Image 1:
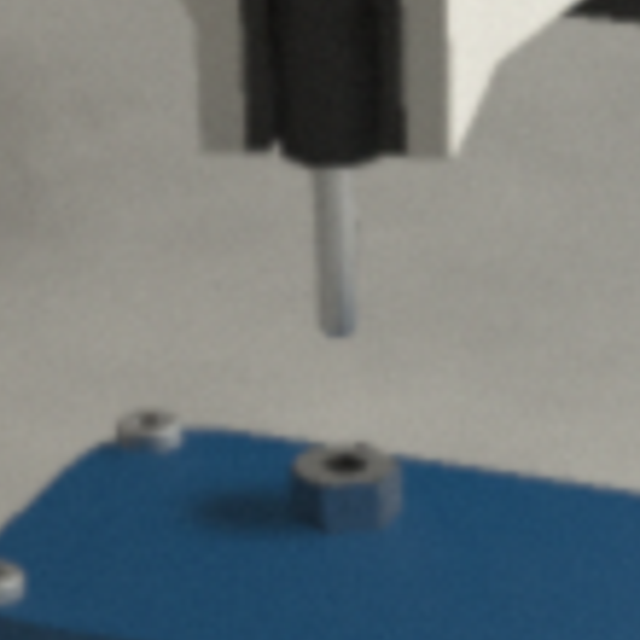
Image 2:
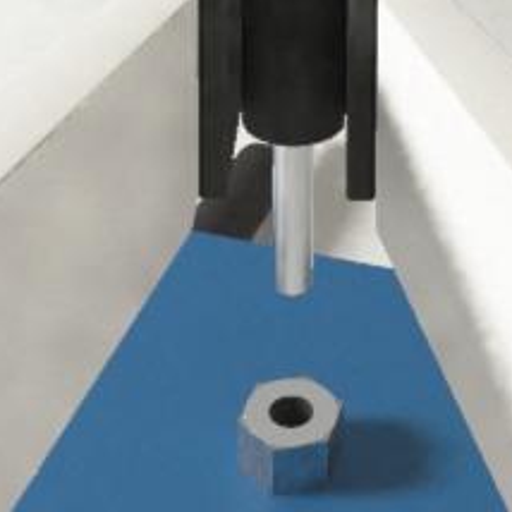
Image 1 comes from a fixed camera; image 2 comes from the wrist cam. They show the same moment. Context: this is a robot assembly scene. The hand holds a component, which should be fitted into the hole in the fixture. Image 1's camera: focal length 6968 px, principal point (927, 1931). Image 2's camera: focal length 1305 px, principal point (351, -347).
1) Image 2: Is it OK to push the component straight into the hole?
Yes. It's lined up and straight, so push it straight in.
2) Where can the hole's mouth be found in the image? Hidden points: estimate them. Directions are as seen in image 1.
(344, 464)
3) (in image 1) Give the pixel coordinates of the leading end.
(339, 331)
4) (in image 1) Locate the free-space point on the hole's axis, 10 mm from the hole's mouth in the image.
(341, 366)
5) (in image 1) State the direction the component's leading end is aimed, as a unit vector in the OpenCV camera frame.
[-0.01, 0.82, 0.58]
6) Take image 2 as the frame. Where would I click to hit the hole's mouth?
(291, 411)
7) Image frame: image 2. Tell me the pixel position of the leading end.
(292, 287)
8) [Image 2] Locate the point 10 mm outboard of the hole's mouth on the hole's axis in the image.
(291, 321)
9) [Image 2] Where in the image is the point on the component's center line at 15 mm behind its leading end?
(293, 148)
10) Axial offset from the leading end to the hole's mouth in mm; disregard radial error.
14 mm
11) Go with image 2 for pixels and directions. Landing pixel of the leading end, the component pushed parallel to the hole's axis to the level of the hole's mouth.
(291, 410)
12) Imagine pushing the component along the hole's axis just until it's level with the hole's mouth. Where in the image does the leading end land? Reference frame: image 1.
(343, 464)
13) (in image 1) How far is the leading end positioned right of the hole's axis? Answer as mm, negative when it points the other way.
0
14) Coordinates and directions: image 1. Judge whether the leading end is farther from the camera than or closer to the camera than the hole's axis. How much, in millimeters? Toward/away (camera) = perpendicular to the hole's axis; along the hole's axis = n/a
0 mm
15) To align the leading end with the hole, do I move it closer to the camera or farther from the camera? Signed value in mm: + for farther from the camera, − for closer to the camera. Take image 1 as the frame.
0
